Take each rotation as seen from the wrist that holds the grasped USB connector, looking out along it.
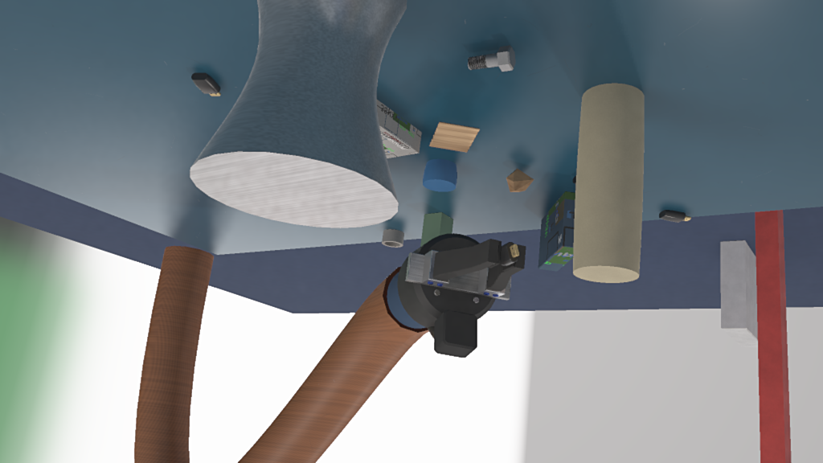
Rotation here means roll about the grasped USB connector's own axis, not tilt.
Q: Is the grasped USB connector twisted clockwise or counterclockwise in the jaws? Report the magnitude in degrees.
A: Clockwise, 21°
